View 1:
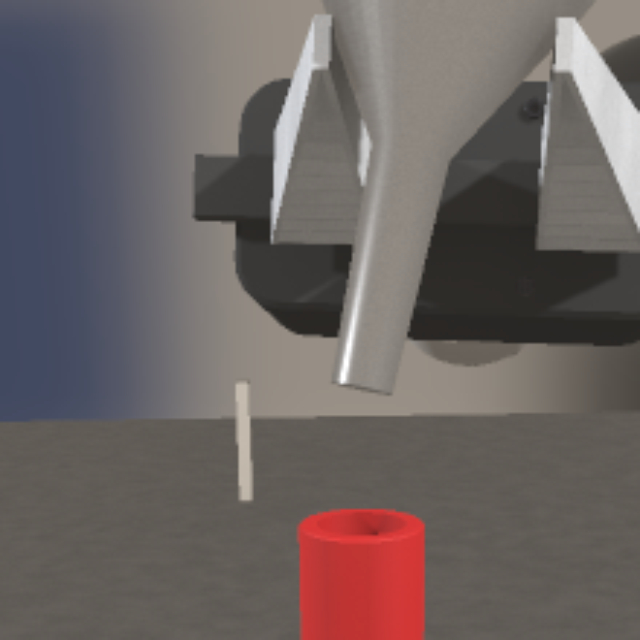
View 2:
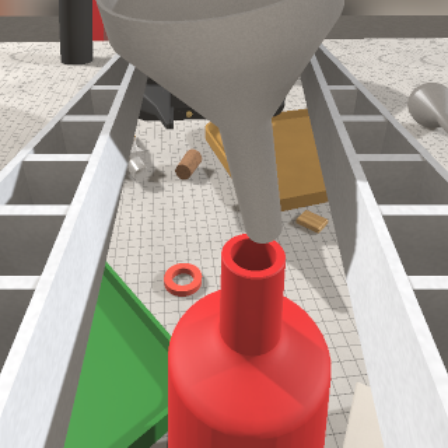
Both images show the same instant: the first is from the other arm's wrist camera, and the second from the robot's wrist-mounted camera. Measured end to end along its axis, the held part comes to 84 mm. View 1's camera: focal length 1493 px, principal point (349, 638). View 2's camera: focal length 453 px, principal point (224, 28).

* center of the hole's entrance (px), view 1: (361, 523)
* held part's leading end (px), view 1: (361, 388)
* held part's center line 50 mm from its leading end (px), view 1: (419, 107)
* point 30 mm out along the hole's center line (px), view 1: (360, 350)
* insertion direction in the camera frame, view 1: [0.01, 0.94, 0.33]
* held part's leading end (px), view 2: (263, 226)
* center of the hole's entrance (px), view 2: (253, 253)
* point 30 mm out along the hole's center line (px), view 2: (257, 174)
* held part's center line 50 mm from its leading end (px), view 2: (239, 92)
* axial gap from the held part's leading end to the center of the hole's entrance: 21 mm
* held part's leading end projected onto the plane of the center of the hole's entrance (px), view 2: (260, 286)
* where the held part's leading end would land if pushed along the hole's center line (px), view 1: (362, 503)
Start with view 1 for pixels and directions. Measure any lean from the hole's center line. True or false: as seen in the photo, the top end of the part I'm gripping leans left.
False
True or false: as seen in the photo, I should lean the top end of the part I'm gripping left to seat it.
True
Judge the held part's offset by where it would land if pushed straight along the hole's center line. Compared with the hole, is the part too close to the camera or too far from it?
Too far
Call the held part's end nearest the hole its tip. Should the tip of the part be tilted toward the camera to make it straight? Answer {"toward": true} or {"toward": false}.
{"toward": false}
